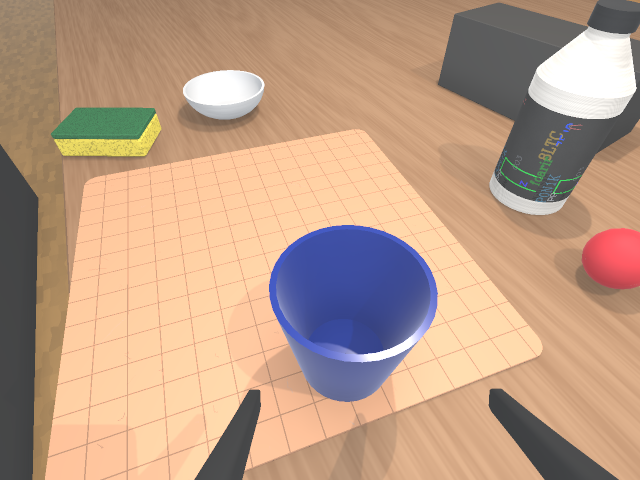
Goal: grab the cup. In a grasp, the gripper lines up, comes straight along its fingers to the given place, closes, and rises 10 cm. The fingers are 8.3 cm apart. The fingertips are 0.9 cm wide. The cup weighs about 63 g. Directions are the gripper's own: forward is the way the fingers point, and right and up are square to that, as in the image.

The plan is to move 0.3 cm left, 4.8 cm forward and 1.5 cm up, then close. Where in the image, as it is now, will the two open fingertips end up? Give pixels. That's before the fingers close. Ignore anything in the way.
(268, 316) and (439, 315)

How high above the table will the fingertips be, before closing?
7.2 cm

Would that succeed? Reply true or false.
true

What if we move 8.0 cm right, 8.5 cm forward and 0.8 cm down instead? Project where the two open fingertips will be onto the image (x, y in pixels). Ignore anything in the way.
(416, 333) and (555, 333)
